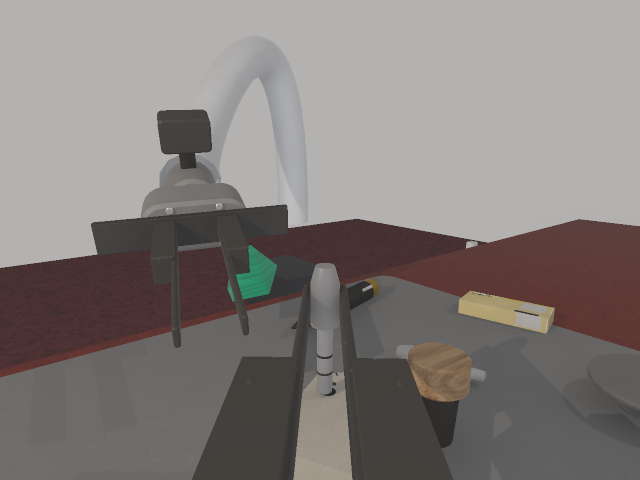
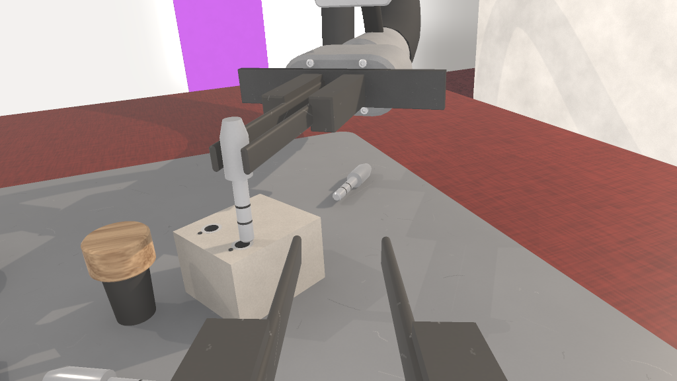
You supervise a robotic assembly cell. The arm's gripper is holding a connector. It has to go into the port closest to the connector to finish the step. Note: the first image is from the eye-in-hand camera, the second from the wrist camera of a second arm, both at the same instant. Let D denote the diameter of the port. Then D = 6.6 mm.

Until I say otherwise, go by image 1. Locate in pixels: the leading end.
(324, 391)

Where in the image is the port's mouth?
(328, 391)

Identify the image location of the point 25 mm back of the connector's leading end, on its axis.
(324, 335)

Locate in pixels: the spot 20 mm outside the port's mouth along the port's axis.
(328, 347)

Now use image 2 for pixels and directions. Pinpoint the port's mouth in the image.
(242, 244)

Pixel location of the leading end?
(247, 240)

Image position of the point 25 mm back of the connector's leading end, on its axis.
(240, 187)

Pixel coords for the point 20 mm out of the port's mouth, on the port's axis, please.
(236, 202)

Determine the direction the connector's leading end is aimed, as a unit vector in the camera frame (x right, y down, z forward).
[0.04, 0.92, 0.38]

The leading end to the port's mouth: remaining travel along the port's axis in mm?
1.2 mm

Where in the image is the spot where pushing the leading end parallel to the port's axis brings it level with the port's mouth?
(247, 242)

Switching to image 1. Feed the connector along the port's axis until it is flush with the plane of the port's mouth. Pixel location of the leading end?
(324, 394)

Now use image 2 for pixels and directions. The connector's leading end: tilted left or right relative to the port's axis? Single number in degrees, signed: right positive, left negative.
-1

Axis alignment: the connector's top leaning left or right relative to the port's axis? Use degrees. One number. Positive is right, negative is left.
+1
